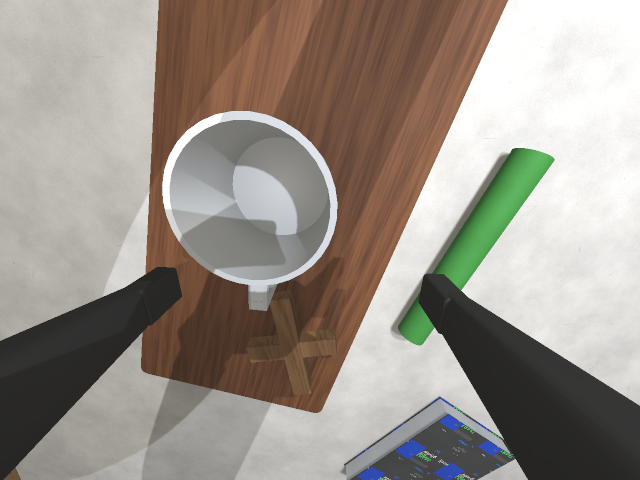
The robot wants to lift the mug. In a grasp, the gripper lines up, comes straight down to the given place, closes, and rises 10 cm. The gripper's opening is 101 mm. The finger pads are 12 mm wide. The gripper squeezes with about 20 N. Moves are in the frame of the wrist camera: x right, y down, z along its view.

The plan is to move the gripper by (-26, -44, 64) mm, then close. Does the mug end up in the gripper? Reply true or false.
true

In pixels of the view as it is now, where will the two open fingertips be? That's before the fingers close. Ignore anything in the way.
(199, 203) and (342, 206)
